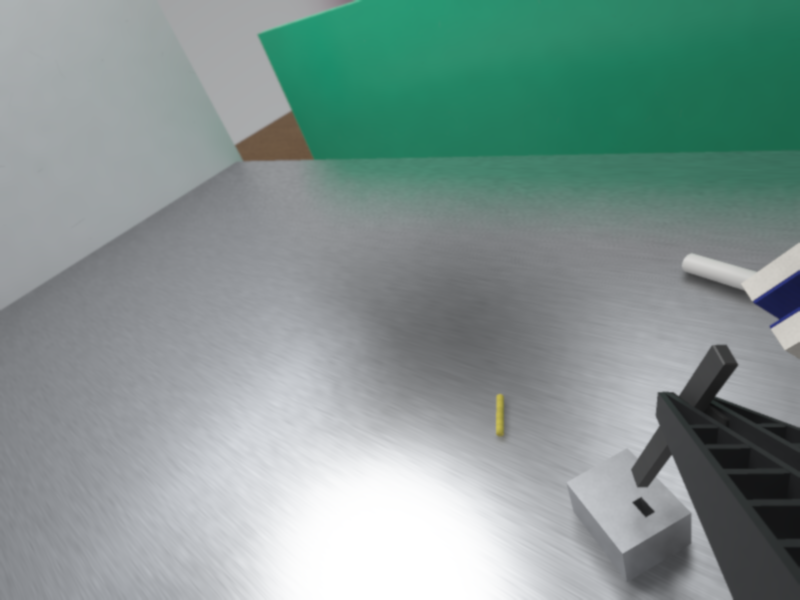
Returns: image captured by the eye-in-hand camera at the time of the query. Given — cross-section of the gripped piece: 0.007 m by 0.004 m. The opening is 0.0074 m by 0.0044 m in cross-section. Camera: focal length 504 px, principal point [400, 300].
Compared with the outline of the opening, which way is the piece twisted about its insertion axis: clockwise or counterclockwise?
It's twisted clockwise.
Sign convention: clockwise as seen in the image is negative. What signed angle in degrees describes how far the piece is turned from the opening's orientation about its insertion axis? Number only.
-22
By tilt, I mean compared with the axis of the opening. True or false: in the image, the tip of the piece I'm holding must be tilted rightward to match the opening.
True
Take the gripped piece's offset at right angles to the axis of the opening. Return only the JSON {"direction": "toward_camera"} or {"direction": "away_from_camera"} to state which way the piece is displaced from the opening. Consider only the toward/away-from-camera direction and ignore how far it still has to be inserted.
{"direction": "away_from_camera"}
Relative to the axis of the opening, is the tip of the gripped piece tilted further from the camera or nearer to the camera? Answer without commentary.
further
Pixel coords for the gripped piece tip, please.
[639, 478]
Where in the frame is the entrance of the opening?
[643, 507]
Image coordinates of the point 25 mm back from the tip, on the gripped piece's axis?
[662, 445]
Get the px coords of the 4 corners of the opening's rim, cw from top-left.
[631, 502], [641, 496], [655, 512], [645, 517]
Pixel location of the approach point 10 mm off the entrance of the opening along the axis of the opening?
[642, 492]
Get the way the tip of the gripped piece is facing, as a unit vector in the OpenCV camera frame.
[0.02, 0.70, 0.71]
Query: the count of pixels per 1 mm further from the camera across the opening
2.4
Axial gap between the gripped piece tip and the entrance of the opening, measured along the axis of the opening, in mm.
13.7 mm
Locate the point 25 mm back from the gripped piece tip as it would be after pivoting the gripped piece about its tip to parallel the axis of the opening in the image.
[634, 437]
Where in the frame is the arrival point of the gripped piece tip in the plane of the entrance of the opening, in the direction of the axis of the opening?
[641, 498]
